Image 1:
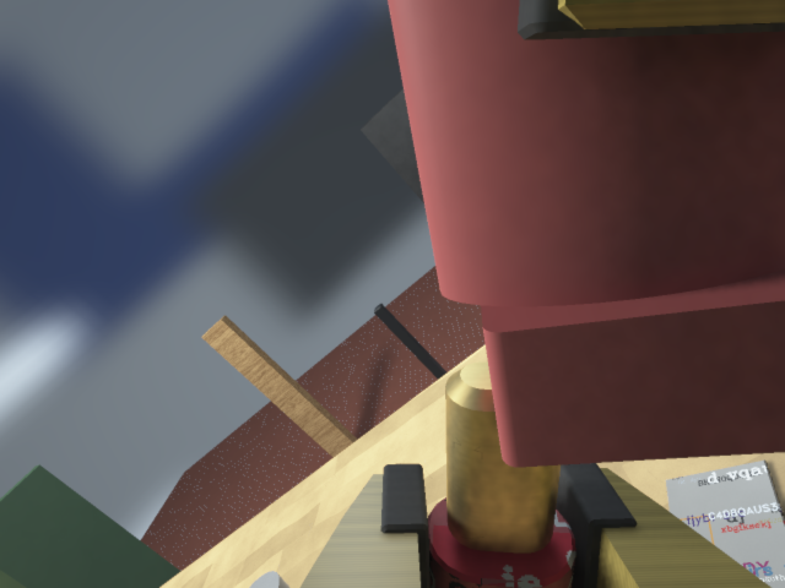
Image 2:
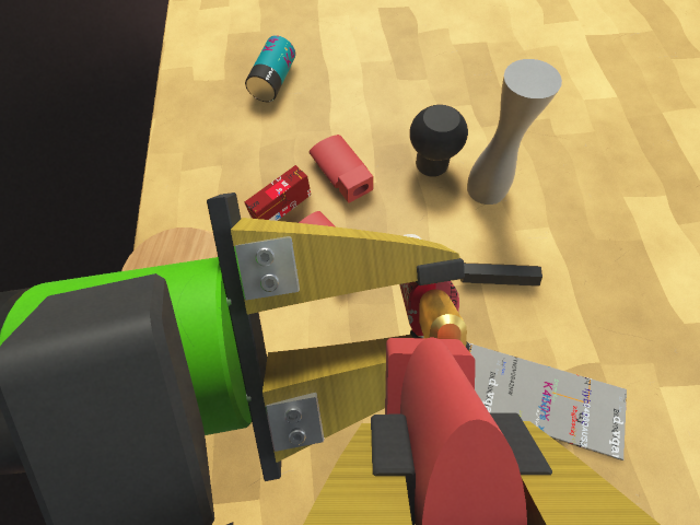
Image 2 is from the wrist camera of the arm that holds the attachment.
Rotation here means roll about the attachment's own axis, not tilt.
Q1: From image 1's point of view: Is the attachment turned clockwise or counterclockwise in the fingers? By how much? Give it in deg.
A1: clockwise, 2°

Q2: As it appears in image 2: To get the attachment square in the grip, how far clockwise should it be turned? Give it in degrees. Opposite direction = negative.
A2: -2

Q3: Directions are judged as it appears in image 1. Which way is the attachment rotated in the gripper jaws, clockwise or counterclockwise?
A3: clockwise

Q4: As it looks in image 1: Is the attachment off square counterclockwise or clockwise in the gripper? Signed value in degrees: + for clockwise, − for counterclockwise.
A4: 2
